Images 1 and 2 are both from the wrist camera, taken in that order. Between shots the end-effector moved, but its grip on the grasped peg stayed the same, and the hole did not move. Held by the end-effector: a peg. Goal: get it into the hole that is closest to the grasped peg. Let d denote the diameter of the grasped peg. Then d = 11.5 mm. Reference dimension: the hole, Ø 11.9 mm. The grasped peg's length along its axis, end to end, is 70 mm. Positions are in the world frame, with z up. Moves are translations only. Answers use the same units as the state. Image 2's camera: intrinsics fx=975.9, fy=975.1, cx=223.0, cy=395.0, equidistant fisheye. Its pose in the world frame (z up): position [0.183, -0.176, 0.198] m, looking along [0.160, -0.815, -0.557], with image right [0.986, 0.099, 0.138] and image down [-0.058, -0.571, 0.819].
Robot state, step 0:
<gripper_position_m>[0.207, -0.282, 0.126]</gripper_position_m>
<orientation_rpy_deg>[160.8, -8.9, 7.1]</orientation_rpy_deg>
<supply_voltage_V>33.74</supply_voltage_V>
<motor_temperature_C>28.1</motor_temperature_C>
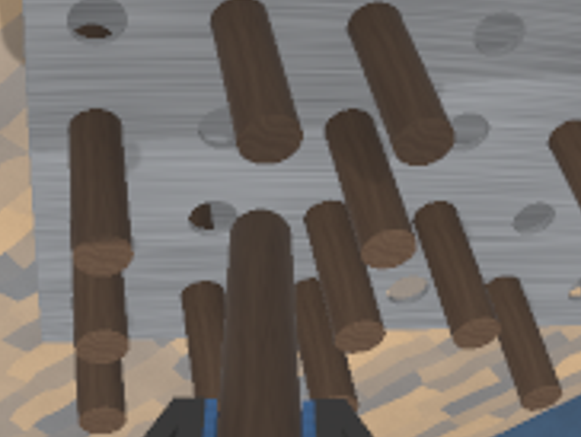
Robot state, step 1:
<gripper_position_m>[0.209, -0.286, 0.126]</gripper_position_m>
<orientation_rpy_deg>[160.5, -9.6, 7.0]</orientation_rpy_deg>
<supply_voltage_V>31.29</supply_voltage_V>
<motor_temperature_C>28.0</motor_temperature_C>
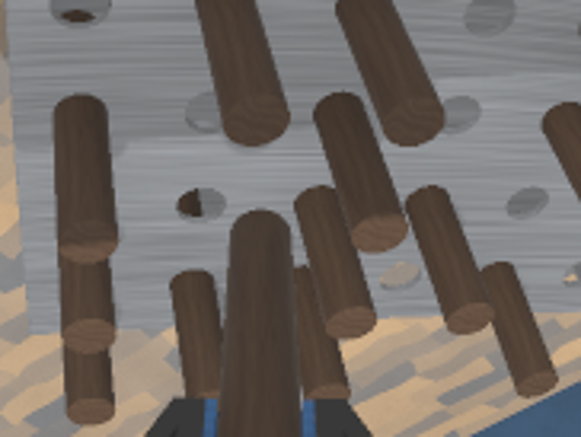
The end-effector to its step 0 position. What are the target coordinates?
[0.207, -0.282, 0.126]
